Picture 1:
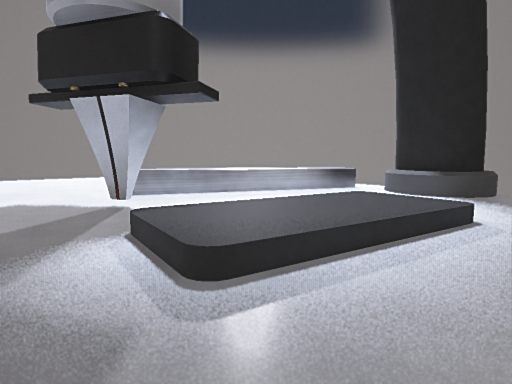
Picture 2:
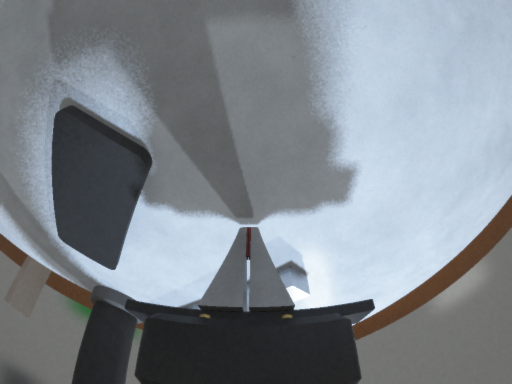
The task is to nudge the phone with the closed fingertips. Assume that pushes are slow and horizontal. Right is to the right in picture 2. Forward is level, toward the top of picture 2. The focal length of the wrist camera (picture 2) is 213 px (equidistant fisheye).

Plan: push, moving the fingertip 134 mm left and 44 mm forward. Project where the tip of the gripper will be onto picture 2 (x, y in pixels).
[65, 177]

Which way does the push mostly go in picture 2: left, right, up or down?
left

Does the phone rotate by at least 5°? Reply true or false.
true
